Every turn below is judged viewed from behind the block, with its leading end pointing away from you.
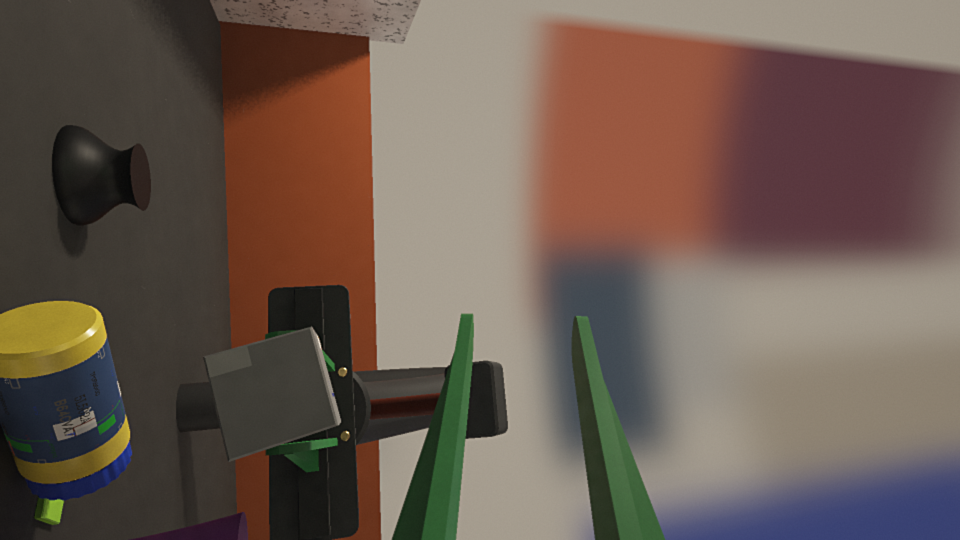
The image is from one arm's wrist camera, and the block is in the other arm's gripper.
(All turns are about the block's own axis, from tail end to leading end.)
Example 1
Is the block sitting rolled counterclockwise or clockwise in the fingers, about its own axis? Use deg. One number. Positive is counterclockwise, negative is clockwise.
-13
